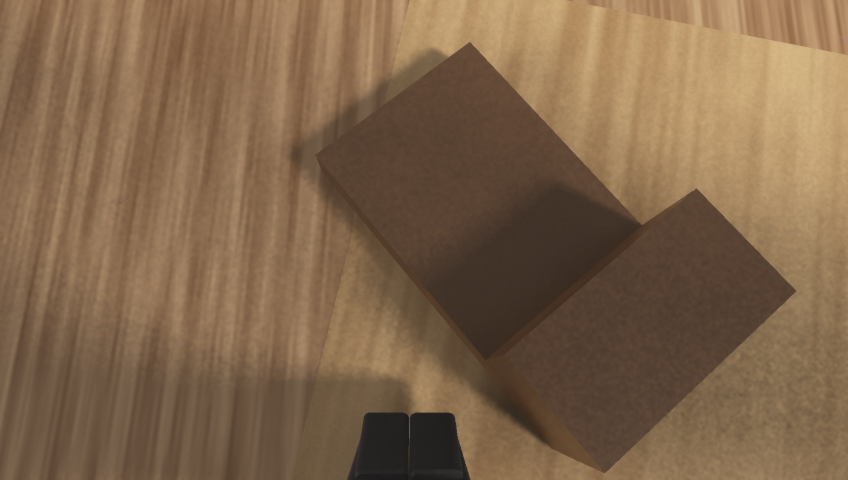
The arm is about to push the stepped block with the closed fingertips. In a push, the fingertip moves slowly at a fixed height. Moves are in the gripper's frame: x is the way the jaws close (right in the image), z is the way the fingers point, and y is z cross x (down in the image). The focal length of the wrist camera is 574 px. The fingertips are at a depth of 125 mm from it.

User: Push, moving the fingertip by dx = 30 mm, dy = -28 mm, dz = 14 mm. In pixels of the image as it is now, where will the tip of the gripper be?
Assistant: [540, 322]

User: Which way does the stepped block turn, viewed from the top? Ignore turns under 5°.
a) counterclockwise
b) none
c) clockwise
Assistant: a

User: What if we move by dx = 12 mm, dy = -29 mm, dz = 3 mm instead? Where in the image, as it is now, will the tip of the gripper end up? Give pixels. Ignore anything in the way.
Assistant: [467, 332]
